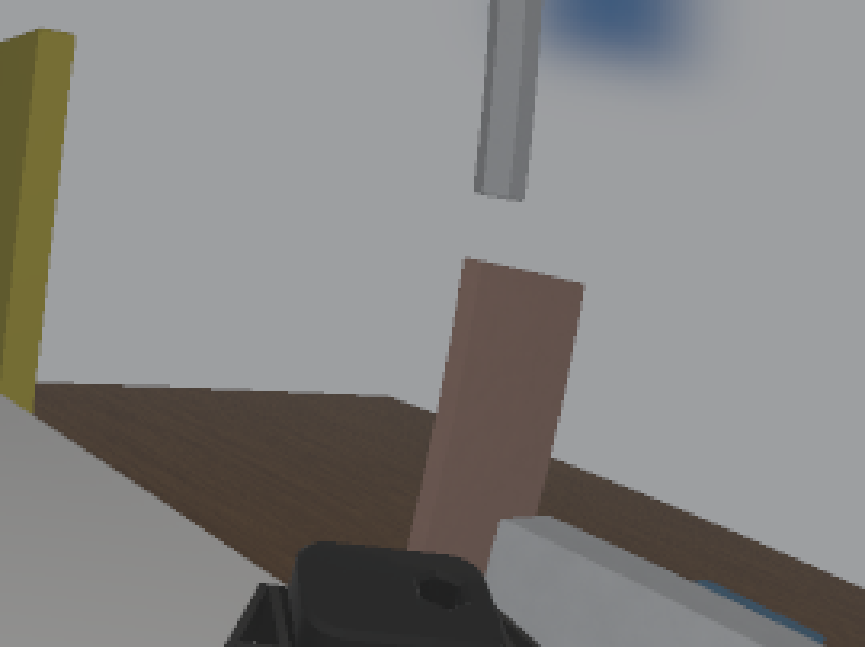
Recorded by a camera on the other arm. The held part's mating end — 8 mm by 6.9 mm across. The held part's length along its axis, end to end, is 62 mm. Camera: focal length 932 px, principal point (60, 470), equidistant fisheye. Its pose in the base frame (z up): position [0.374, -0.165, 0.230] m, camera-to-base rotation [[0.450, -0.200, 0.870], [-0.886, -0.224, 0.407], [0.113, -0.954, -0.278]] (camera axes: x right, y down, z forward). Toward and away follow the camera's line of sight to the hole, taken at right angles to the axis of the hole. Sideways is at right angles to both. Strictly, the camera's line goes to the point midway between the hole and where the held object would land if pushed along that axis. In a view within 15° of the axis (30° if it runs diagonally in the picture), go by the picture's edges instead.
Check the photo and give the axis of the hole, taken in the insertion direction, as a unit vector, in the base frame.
[0.24, 0.07, -0.97]
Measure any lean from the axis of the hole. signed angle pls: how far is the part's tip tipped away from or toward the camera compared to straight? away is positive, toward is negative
-8°
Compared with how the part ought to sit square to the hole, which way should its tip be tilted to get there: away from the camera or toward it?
Away from the camera
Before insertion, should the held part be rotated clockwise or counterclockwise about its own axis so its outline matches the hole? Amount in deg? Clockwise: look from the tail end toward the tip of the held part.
Unclear from this view: somewhere between 9° clockwise and 19° counterclockwise. A closer look or another angle would help.
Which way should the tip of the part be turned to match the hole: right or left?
Left
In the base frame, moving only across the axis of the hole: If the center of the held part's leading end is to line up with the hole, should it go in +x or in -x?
-x
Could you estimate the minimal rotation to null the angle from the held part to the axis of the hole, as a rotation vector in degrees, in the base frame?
[5, -8, 1]
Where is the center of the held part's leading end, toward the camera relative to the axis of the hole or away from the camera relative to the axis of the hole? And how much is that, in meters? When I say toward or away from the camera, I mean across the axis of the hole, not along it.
Away, 0.0127 m
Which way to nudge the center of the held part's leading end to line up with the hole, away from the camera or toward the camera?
Toward
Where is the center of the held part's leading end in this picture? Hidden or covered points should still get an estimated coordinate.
(498, 197)
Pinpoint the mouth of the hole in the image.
(442, 588)
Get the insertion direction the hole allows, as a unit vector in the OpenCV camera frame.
[-0.06, 0.86, 0.51]
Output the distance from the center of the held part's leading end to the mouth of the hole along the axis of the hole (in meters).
0.0599 m
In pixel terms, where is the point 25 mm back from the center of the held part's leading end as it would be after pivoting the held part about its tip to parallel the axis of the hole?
(528, 33)
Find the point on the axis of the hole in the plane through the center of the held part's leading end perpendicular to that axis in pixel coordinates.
(547, 227)
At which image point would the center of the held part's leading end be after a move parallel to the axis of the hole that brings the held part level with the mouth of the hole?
(411, 536)
